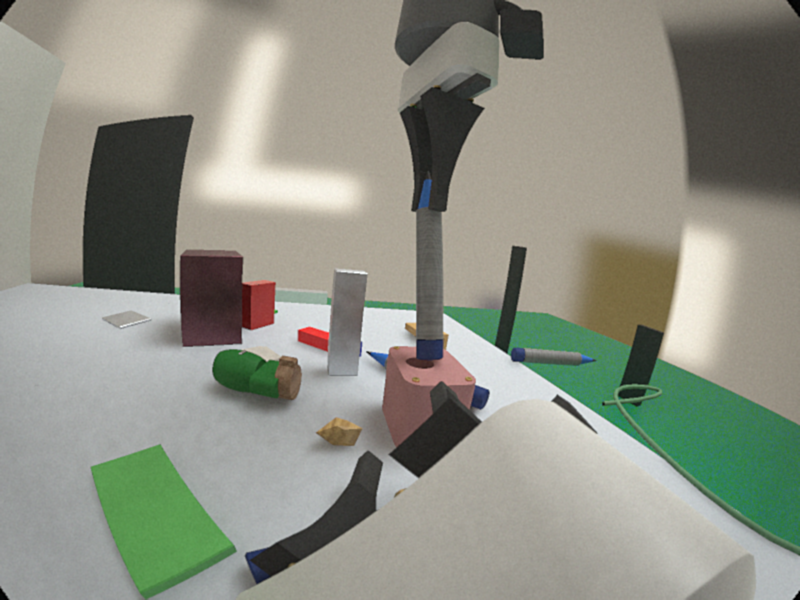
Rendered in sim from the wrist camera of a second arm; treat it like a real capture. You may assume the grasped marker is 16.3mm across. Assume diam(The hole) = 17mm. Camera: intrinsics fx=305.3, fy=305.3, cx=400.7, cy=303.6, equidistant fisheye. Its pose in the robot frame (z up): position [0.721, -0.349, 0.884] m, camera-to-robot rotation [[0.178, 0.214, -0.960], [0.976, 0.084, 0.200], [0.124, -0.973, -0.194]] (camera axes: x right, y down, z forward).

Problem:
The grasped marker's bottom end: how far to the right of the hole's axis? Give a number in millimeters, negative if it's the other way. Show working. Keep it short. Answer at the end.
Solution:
Lower end at [429, 359], hole at [420, 362]
Gap along the axis ≈ 2.3 mm
Pushed straight in, it lands at [429, 362]
Its miss has a component of 8.7 px right
Scale that way ≈ 1.7 px/mm
Offset = 8.7 / 1.7 = 5.1 mm
Answer: 5.1
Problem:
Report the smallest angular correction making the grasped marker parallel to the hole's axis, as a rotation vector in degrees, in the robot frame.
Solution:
[-4, 17, 0]
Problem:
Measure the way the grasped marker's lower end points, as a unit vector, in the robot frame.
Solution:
[0.29, 0.06, -0.95]
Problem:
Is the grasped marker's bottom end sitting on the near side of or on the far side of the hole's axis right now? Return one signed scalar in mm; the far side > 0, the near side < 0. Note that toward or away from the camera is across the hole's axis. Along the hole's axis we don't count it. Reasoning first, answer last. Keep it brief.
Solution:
Lower end at [429, 359], hole at [420, 362]
Gap along the axis ≈ 2.3 mm
Pushed straight in, it lands at [429, 362]
Its miss has a component of 1.7 px to the far side
Scale that way ≈ 0.62 px/mm
Offset = 1.7 / 0.62 = 2.7 mm
Answer: 2.7
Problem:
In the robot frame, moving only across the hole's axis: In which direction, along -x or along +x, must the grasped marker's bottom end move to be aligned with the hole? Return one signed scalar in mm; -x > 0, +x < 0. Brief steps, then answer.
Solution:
Move right ≈ -5.1 mm, along [0.31, 0.95, 0.00]
Move to the far side ≈ -2.7 mm, along [-0.95, 0.31, 0.00]
x: -5.1 × 0.31 + -2.7 × -0.95 = 1.0 mm
Answer: -1.0
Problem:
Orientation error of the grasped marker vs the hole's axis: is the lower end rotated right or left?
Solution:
right
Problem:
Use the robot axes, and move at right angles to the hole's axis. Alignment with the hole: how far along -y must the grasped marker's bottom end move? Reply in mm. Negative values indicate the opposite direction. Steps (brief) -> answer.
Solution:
Move right ≈ -5.1 mm, along [0.31, 0.95, 0.00]
Move to the far side ≈ -2.7 mm, along [-0.95, 0.31, 0.00]
y: -5.1 × 0.95 + -2.7 × 0.31 = -5.7 mm
Answer: 5.7
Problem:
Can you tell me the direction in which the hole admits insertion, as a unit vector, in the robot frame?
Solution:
[0.00, 0.00, -1.00]
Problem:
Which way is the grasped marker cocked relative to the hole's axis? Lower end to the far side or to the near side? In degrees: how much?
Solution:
15° to the near side
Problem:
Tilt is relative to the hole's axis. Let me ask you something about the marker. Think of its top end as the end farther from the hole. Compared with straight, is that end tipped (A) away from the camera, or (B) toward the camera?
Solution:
A
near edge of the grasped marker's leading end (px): [429, 360]
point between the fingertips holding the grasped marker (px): [427, 211]
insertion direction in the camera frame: [-0.12, 0.97, 0.19]
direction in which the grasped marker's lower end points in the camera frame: [-0.01, 1.00, -0.08]
